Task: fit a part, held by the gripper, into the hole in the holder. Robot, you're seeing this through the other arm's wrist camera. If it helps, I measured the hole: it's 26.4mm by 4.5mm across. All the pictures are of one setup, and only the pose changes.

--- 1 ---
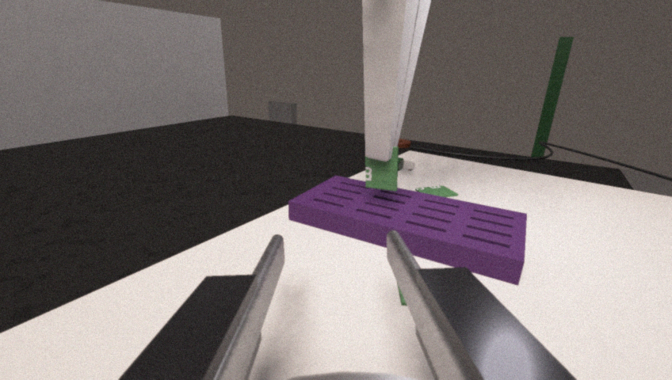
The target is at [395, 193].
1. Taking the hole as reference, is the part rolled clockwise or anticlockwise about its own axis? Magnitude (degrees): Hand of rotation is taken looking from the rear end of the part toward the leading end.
0°
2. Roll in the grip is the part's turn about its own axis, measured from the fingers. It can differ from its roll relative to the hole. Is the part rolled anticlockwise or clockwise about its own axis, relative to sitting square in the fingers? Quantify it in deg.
0°
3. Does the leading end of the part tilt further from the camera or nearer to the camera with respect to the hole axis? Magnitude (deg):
nearer, 2°
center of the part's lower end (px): [381, 188]
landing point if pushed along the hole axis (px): [379, 204]

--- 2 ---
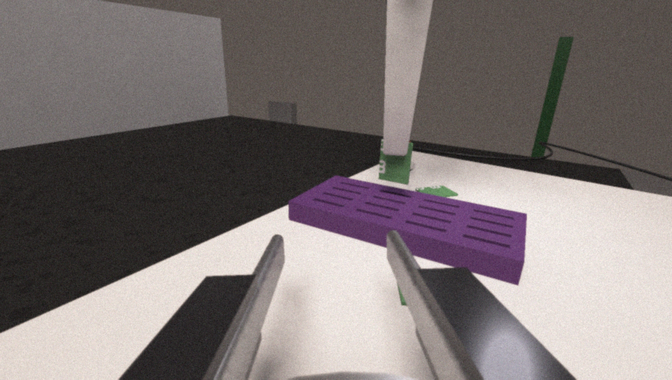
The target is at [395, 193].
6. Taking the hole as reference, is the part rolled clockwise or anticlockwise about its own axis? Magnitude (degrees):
0°
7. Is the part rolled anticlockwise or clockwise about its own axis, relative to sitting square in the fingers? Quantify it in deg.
clockwise, 21°
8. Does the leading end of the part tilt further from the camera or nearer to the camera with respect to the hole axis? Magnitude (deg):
0°
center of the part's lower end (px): [393, 181]
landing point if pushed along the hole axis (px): [391, 197]

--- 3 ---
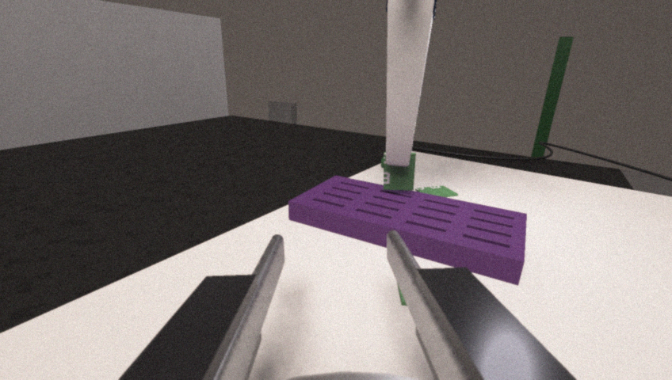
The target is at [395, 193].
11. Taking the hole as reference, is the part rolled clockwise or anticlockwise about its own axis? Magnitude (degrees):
anticlockwise, 20°
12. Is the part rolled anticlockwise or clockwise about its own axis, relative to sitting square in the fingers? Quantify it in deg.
anticlockwise, 6°
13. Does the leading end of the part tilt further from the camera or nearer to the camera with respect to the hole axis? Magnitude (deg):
further, 8°
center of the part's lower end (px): [398, 189]
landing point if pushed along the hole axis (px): [397, 193]
